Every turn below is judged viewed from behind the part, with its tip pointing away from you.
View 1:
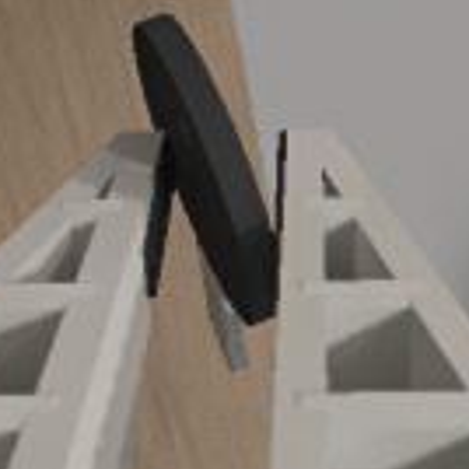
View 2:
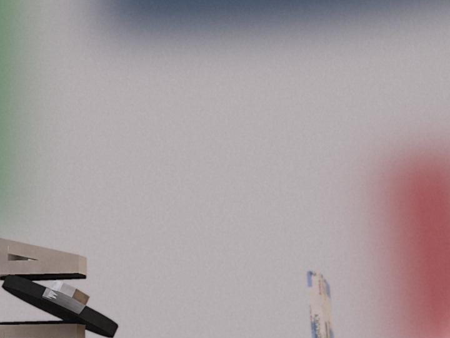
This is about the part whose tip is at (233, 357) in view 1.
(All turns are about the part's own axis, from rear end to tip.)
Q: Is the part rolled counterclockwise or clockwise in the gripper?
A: counterclockwise
